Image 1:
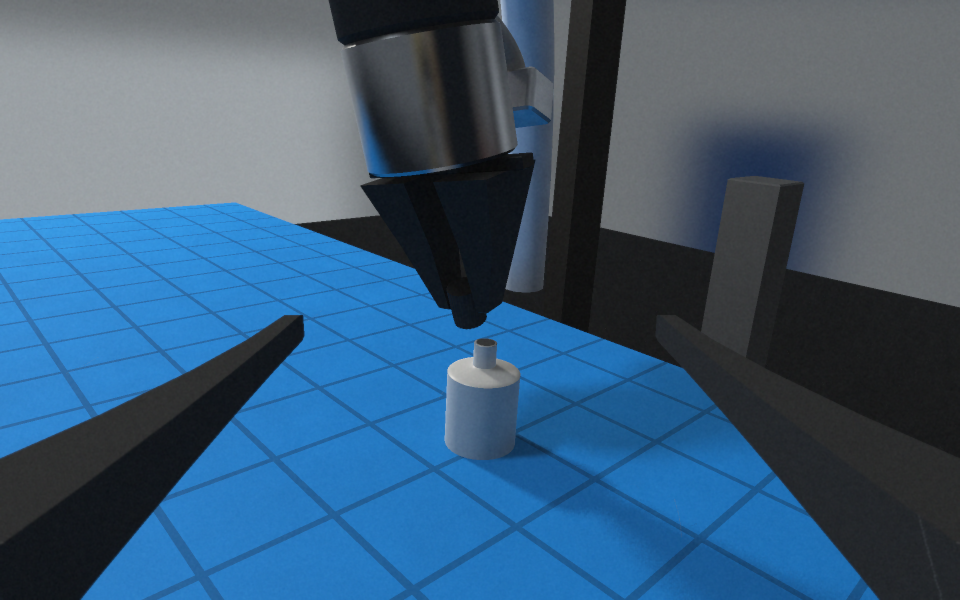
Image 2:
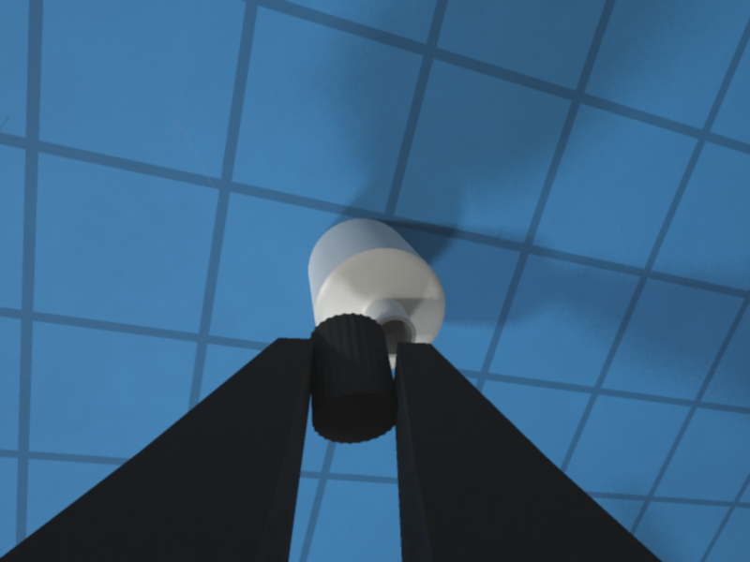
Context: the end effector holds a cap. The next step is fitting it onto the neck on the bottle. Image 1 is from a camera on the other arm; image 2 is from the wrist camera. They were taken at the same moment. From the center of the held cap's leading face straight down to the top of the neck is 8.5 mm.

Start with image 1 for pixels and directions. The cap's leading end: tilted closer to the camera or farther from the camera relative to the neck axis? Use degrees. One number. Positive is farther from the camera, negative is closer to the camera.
17.3

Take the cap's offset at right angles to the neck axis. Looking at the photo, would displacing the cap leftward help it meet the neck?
No

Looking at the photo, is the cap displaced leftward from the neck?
Yes

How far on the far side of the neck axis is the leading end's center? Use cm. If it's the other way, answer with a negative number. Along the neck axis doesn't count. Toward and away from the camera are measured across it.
1.07

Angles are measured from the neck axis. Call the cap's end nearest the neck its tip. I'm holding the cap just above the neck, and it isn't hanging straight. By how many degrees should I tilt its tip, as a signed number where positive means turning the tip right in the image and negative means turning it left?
-12.8°

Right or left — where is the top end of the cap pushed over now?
It is pushed over to the left.
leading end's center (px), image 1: (470, 319)
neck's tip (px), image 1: (485, 342)
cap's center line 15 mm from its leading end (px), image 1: (465, 296)
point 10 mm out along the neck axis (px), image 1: (486, 324)
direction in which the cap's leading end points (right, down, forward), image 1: [0.18, 0.81, 0.56]
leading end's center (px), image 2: (347, 340)
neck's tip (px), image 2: (393, 337)
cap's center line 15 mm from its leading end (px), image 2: (353, 393)
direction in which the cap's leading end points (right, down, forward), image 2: [-0.13, -0.65, 0.75]
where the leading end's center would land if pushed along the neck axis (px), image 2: (343, 325)
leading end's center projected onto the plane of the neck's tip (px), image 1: (469, 334)

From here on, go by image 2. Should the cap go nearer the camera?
No

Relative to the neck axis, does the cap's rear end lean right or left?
left

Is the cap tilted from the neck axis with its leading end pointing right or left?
right

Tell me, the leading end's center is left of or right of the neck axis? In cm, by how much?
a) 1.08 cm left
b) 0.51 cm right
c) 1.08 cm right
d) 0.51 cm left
a

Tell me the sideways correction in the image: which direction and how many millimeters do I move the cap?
Right, 10.8 mm
